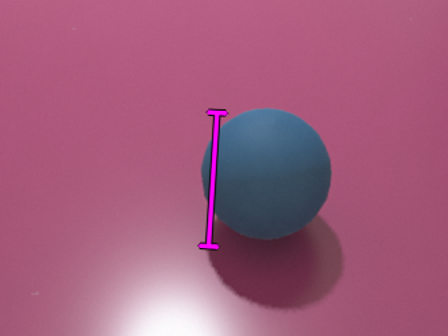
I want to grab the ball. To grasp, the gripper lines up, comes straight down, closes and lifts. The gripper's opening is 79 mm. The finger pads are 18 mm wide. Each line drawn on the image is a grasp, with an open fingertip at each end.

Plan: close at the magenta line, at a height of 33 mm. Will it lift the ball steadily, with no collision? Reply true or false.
false
